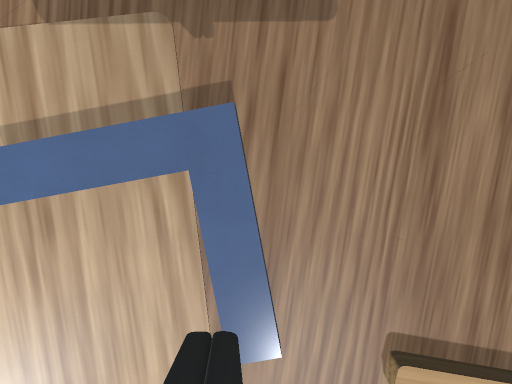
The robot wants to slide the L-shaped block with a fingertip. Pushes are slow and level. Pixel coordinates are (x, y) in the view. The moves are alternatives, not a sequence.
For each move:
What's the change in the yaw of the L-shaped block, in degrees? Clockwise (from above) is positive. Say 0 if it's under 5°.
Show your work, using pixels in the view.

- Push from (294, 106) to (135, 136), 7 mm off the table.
Center of mass: (174, 204)
Looking along the push, its line passes 39 mm right of the center of mass.
Pushing on the right turns it counterclockwise.
Answer: -33

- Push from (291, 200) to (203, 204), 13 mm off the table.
Center of mass: (174, 204)
The line of the push goes through the center of mass.
That leaves almost no lever to turn it.
Answer: 0

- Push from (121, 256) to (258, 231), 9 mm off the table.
Center of mass: (174, 204)
Looking along the push, its line passes 23 mm right of the center of mass.
Pushing on the right turns it counterclockwise.
Answer: -17

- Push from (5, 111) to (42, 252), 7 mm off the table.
Center of mass: (174, 204)
Looking along the push, its line passes 78 mm right of the center of mass.
Pushing on the right turns it counterclockwise.
Answer: -33

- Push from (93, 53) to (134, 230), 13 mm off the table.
Center of mass: (174, 204)
Looking along the push, its line passes 23 mm right of the center of mass.
Pushing on the right turns it counterclockwise.
Answer: -20

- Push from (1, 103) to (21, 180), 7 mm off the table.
Center of mass: (174, 204)
Looking along the push, its line passes 79 mm right of the center of mass.
Pushing on the right turns it counterclockwise.
Answer: -13
